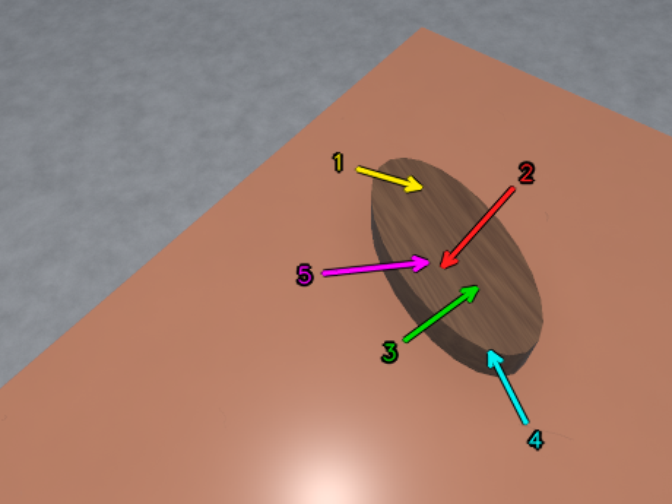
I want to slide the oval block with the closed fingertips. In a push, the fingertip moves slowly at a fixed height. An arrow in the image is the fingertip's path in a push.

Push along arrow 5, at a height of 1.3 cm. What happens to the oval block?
It slides along with almost no turn.
